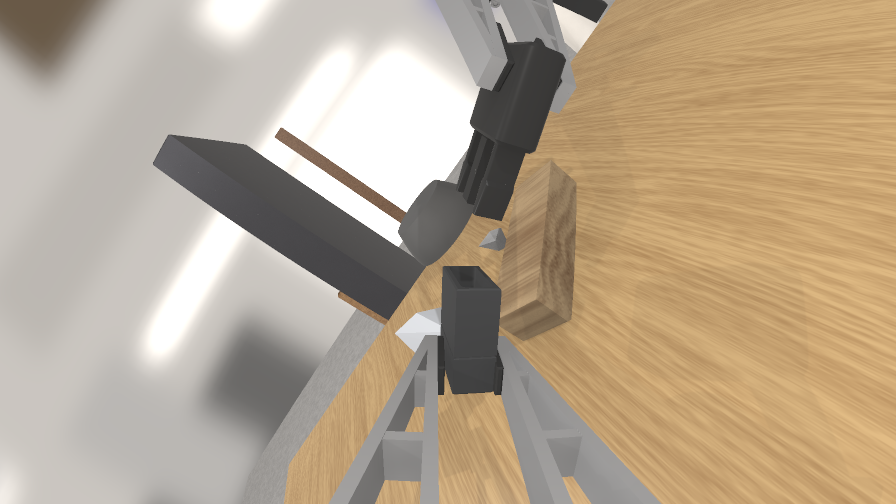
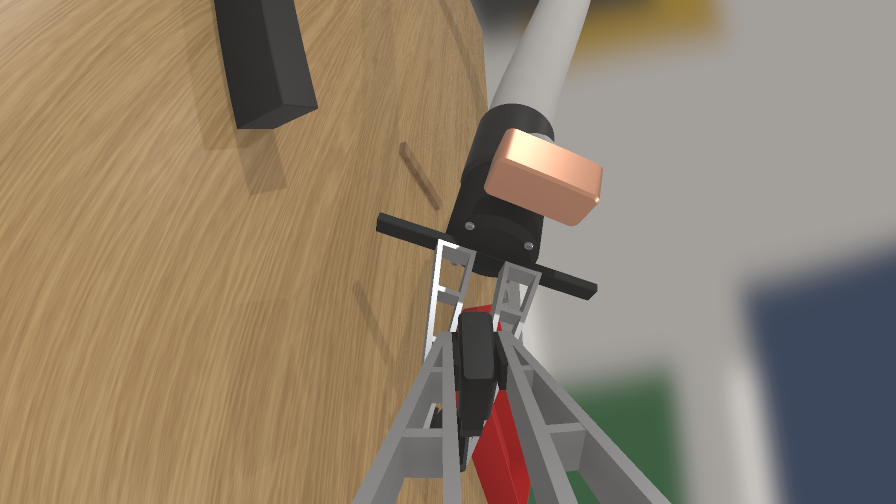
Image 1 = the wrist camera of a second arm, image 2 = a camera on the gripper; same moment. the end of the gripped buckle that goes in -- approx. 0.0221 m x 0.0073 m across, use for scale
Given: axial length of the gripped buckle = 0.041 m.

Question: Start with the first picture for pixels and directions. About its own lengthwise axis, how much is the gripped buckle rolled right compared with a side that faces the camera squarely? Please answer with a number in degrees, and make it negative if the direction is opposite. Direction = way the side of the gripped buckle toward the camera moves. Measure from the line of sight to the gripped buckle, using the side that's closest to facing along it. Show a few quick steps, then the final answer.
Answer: Across its tip, its midline runs from (463, 200) to (490, 206)
Square to the camera, that would run from (463, 199) to (490, 208)
So it's rolled about 21° right
Answer: 21

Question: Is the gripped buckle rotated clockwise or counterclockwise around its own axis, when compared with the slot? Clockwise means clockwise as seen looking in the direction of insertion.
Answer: counterclockwise

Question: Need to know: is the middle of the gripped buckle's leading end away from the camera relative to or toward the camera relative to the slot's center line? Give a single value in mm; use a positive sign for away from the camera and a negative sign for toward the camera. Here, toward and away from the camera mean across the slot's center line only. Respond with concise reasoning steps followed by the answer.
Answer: The first picture: tip at (477, 203), slot at (469, 276)
The second picture: tip at (470, 412), slot at (455, 437)
Let g be the gap along the axis, d the offset away from the first picture's camera, and s the offset to the right in the first picture
s ≈ 1.2 mm
In the first picture it looks 18.4 mm out along the axis: 0.97 g + 0.24 d = 18.4
In the second picture it looks 9.7 mm out along the axis: 0.27 g - 0.79 d - 0.54 s = 9.7
Solving: g = 20.5 mm, d = -6.1 mm
Answer: -6.1

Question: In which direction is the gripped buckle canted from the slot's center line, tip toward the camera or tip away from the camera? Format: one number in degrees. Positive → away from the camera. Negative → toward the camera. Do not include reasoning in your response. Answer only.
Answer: 11

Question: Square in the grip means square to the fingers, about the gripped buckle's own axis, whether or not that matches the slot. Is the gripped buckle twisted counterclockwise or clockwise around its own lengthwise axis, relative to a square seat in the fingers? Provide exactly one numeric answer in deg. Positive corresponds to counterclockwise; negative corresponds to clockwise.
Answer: 0

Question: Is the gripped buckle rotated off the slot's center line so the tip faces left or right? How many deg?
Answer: left, 15°

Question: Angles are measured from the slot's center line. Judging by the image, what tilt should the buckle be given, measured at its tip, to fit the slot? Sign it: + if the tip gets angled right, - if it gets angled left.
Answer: 15°

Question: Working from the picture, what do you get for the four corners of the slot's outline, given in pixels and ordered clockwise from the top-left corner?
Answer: (448, 266), (475, 266), (494, 287), (461, 287)

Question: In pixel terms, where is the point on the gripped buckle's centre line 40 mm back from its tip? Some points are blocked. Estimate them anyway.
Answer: (526, 52)

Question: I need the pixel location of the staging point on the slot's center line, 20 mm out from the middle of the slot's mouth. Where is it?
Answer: (472, 203)

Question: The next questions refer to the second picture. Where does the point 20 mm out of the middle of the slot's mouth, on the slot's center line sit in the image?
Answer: (467, 428)

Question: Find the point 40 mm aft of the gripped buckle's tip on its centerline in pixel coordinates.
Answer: (477, 345)

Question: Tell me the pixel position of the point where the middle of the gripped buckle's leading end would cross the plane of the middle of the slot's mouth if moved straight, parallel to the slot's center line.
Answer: (457, 423)

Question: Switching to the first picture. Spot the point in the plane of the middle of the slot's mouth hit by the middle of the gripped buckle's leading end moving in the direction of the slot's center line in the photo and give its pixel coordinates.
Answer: (473, 281)

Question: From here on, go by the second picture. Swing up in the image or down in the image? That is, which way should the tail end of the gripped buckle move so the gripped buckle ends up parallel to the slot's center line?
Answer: down

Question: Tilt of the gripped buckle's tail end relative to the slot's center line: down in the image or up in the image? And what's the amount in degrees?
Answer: up, 16°

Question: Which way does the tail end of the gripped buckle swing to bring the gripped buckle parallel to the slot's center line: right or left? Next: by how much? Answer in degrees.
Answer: right, 11°
